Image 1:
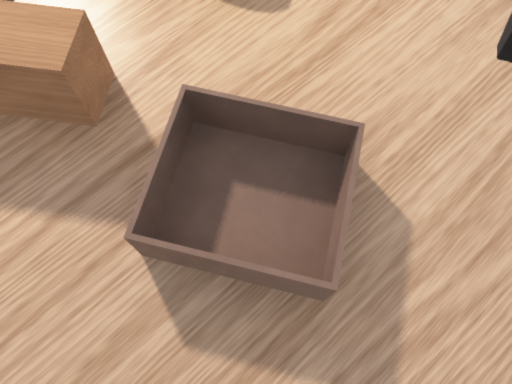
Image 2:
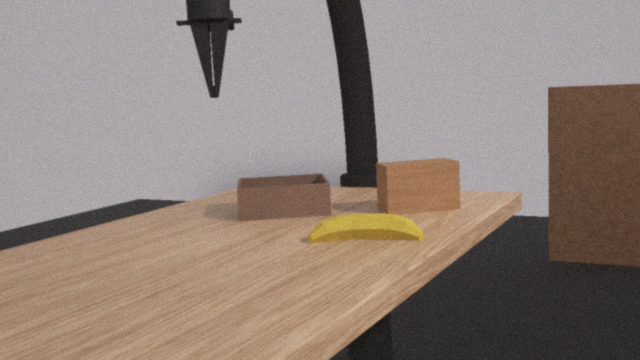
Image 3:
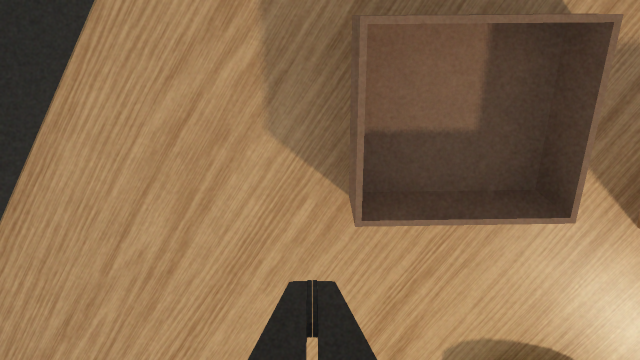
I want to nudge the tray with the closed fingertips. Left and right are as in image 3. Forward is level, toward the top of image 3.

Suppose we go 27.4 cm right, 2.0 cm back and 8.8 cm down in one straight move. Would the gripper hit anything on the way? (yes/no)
no
